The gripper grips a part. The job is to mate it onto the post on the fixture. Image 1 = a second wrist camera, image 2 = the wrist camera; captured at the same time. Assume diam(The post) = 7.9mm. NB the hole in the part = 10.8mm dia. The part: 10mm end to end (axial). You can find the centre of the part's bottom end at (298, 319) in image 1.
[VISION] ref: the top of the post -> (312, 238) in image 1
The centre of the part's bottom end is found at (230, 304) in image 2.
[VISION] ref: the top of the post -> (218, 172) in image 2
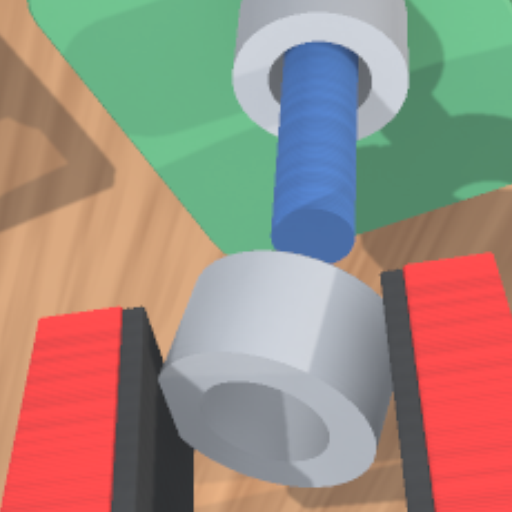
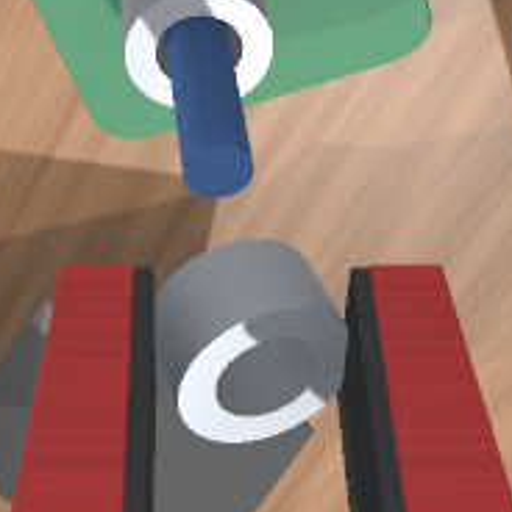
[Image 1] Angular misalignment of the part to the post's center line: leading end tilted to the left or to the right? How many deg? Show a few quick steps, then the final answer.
Leading end at (298, 319)
10 mm back along its center line: (265, 417)
If it were straight, that would be at (293, 415)
The difference has a component of 27.6 px to the left
At about 12.57 px/mm, that's 27.6 / 12.57 = 2.2 mm
Its back end leans asin(2.2 / 10) = 13° that way, so its leading end points to the right
=> right, 13°

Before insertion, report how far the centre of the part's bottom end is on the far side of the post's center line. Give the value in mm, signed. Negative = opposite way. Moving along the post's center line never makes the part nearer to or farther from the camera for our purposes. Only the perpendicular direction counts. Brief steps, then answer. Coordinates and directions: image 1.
Image 1: leading end at (298, 319), post at (312, 238)
Image 2: leading end at (230, 304), post at (218, 172)
Let g be the gap along the axis, d the offset away from image 1's camera, and s the offset to the right in image 1
s ≈ -0.9 mm
In image 1 it looks 6.9 mm out along the axis: 0.73 g + 0.69 d = 6.9
In image 2 it looks 13.8 mm out along the axis: 0.67 g - 0.7 d - 0.24 s = 13.8
Solving: g = 14.6 mm, d = -5.4 mm
=> -5.4

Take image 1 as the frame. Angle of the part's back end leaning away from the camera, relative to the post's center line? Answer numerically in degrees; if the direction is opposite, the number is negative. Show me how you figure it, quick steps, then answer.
If it were straight, the part would be seen about 50° from end-on
It's seen about 56° from end-on
Its back end leans 56 - 50 = 6° further from the camera, so its leading end points nearer to the camera
=> 6
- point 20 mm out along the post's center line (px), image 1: (304, 411)
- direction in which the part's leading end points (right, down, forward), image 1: [0.30, -0.71, 0.64]
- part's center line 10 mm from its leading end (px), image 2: (265, 374)
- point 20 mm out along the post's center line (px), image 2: (240, 307)
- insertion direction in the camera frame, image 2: [-0.09, -0.64, 0.76]
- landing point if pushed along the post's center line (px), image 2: (216, 208)
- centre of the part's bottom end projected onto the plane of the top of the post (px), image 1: (304, 196)
